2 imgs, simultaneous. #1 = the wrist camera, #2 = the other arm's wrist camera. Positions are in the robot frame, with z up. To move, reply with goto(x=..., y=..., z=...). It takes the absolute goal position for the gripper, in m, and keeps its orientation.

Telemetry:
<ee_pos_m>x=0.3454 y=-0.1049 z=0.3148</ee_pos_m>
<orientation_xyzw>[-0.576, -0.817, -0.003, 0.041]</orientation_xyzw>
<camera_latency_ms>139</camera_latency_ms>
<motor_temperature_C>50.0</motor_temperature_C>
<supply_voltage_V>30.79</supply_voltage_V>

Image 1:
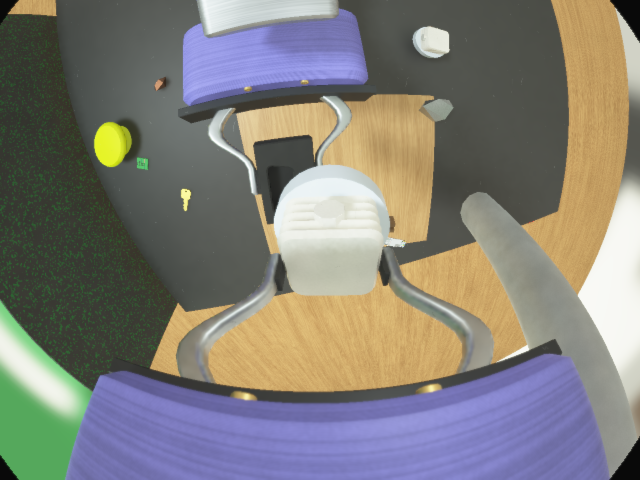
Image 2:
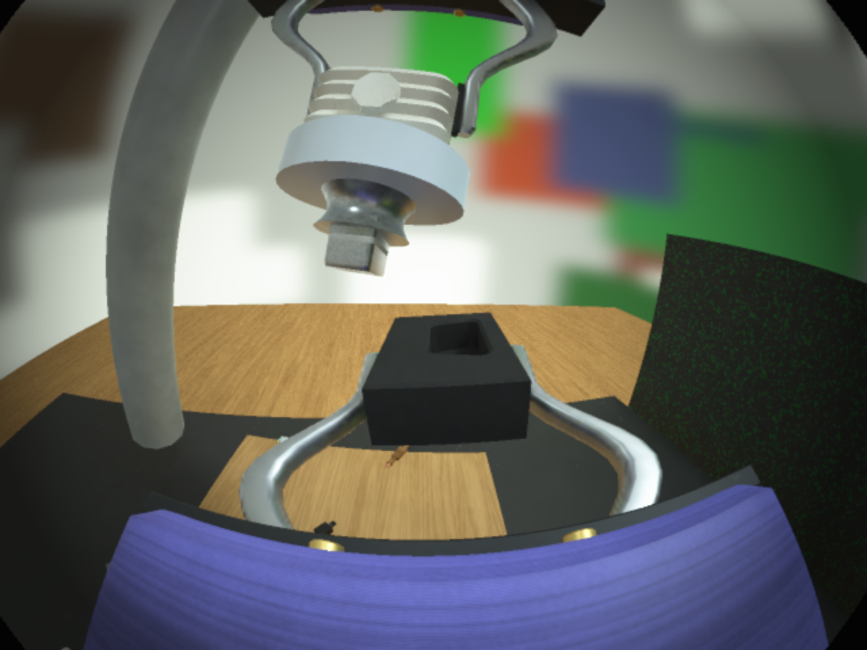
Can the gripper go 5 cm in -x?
goto(x=0.2954, y=-0.1049, z=0.3148)
